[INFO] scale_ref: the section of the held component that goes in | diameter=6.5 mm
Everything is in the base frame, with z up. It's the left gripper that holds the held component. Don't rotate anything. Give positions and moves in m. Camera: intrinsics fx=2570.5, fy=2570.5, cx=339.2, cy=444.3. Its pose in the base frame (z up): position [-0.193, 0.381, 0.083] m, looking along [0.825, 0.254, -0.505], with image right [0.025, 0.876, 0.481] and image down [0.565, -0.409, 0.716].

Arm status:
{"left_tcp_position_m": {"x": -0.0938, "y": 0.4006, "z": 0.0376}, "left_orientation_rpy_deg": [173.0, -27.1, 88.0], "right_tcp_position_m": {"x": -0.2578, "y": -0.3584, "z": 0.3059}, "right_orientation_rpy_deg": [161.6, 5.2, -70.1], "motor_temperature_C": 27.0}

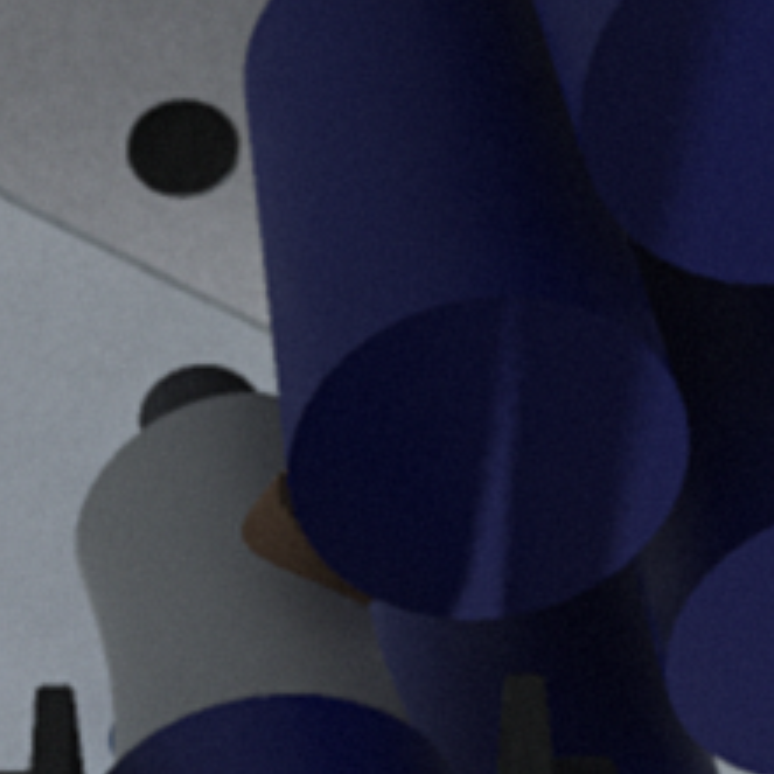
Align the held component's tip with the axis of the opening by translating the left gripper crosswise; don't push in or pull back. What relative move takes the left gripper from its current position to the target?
{"x": 0.0015, "y": -0.0001, "z": 0.0005}
